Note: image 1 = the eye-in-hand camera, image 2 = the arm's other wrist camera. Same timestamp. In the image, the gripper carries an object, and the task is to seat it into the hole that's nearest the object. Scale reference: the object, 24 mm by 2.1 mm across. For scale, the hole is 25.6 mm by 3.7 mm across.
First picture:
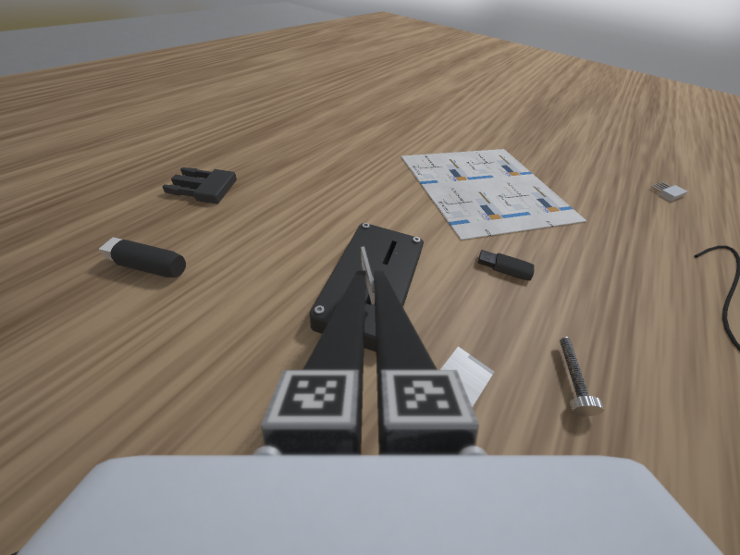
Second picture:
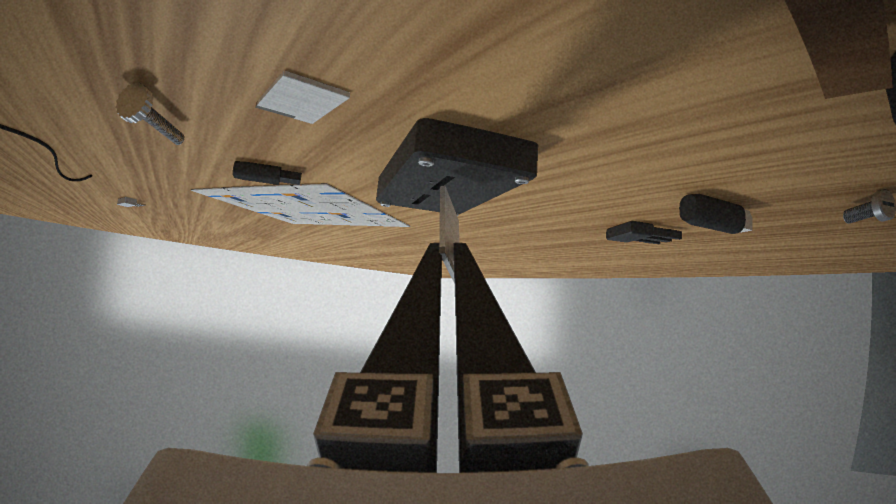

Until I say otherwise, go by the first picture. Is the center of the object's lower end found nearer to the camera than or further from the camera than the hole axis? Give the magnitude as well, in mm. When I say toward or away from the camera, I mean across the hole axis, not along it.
nearer, 6.0 mm

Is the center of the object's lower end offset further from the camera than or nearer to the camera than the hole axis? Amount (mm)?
nearer, 6.0 mm

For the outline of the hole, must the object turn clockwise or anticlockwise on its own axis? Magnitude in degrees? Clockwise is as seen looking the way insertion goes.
clockwise, 34 degrees

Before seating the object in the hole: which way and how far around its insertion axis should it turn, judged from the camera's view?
clockwise 34°

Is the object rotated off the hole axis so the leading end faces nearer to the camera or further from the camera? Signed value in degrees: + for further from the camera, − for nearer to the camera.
27

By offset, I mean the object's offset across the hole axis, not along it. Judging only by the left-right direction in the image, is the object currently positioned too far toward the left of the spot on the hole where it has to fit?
Yes

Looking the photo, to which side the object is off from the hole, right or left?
Left

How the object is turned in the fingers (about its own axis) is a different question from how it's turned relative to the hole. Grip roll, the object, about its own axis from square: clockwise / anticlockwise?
anticlockwise

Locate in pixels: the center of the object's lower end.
(368, 284)

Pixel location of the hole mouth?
(374, 289)

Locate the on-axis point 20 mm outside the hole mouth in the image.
(377, 266)

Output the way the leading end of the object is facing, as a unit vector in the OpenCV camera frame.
[0.00, 0.27, 0.96]

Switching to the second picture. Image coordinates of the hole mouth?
(441, 183)

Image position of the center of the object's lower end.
(450, 204)

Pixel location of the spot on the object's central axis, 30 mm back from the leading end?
(450, 265)

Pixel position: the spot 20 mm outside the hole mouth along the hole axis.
(437, 228)

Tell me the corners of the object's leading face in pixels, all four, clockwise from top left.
(440, 186), (445, 185), (459, 220), (454, 221)

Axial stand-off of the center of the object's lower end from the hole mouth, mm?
10.1 mm

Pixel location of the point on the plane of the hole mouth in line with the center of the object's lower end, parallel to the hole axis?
(452, 180)

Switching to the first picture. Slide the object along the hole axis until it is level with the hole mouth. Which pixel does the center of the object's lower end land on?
(367, 295)

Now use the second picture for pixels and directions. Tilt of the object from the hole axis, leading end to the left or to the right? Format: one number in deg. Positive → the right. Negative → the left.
-4

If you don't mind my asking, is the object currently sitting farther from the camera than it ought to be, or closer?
closer

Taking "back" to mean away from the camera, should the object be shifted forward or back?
back
